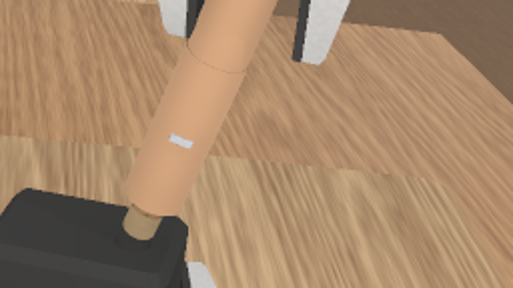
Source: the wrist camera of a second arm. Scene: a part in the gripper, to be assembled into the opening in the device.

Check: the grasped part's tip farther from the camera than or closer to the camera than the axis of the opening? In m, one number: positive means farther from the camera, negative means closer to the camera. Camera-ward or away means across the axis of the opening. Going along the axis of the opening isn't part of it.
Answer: 0.002
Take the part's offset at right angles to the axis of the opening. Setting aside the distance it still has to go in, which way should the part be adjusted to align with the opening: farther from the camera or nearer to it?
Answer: Nearer
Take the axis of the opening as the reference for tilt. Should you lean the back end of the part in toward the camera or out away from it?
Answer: away
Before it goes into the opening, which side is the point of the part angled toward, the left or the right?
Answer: It's angled toward the left.
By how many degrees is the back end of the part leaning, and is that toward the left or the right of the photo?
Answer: 14°, toward the right.
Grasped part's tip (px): (138, 228)
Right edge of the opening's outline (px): (151, 244)
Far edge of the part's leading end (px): (140, 218)
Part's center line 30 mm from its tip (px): (218, 52)
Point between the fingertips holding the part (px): (246, 39)
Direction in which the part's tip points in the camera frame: [-0.27, 0.73, 0.63]
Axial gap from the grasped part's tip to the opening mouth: 0.001 m
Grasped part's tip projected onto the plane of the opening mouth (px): (137, 235)
